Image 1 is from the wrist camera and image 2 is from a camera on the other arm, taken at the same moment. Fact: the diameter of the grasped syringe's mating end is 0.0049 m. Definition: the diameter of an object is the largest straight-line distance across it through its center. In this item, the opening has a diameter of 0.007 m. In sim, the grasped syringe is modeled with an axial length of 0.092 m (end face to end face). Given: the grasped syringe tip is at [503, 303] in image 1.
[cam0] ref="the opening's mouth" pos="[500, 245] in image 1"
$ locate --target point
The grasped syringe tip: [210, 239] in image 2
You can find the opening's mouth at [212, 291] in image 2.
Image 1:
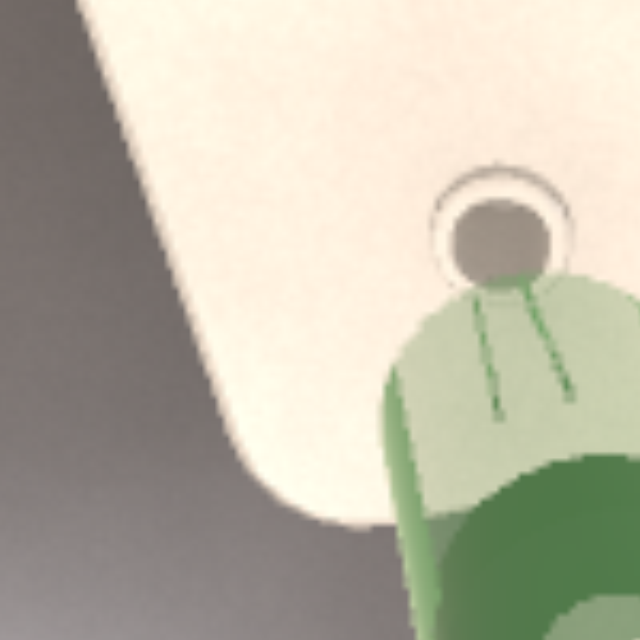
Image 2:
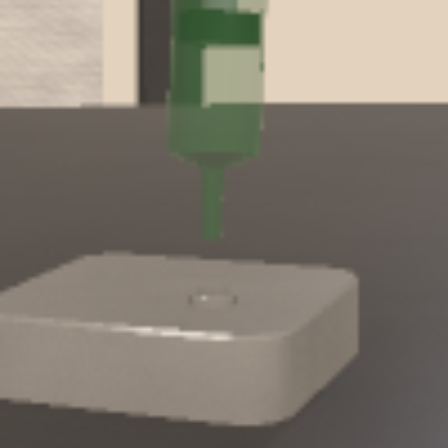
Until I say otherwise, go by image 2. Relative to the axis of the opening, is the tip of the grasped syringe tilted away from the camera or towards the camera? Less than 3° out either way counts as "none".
towards
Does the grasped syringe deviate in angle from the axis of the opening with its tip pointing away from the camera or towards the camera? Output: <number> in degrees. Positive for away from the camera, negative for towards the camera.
-8
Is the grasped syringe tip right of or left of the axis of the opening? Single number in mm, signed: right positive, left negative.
-0.3
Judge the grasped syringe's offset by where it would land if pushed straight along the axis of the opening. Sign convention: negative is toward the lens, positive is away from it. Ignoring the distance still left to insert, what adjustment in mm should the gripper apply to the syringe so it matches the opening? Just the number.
-0.7
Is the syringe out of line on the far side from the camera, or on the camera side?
On the far side from the camera, 0.7 mm.
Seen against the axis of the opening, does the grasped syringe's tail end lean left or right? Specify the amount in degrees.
right, 2°
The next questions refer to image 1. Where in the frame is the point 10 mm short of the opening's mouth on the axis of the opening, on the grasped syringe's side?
[497, 308]
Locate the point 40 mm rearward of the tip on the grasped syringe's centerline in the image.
[595, 603]
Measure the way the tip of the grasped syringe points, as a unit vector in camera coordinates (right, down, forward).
[-0.19, -0.48, 0.86]
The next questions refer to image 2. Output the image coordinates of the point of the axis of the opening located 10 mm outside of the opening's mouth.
[212, 243]
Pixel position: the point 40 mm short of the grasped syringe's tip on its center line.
[217, 42]
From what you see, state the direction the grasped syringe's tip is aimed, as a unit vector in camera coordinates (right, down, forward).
[-0.04, 1.00, 0.03]
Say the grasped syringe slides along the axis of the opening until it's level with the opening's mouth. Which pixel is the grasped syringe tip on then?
[211, 291]
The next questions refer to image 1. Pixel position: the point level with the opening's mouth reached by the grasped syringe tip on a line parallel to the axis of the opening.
[506, 236]
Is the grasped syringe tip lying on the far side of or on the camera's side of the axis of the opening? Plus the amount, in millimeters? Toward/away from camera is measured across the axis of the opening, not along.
camera's side, 0.7 mm
